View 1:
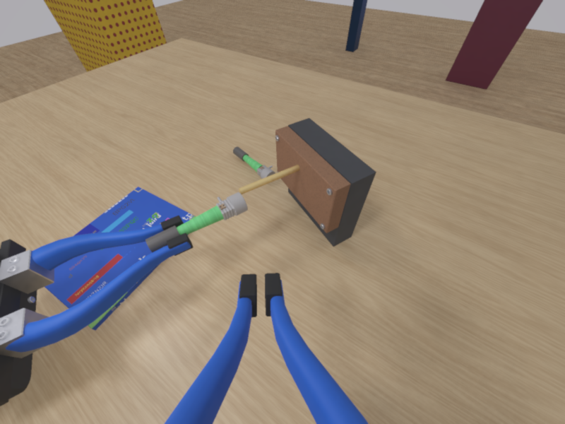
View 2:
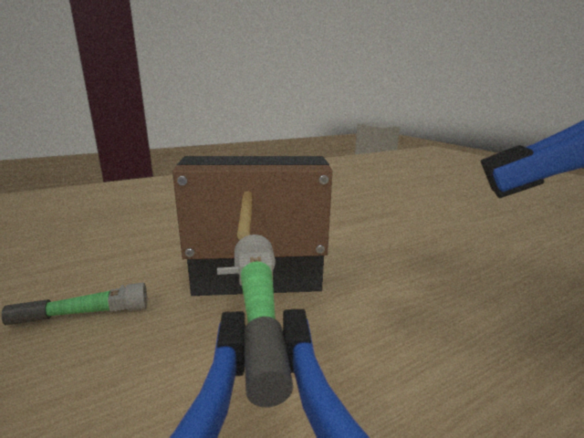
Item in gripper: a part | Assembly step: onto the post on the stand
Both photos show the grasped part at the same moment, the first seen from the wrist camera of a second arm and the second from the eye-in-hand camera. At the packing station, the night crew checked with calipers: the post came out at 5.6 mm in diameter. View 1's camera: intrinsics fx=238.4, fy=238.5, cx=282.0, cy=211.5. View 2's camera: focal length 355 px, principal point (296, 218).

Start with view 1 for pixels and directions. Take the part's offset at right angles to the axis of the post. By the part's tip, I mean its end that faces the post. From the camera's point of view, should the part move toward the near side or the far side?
Toward the near side.

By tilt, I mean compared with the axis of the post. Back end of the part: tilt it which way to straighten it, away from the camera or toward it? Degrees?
Away from the camera, 3°

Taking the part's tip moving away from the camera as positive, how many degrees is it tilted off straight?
3°

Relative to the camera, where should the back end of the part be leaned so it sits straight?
Away from the camera

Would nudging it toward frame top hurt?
No

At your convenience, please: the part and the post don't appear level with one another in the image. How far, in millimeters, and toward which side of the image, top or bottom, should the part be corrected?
Toward the top, 8.5 mm

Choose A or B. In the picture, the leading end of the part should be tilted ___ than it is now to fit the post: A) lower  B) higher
A

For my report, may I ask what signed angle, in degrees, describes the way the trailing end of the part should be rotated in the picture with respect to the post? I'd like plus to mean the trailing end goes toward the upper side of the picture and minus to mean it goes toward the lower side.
+3°

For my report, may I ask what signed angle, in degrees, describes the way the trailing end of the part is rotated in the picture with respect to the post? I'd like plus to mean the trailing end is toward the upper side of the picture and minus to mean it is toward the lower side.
-3°
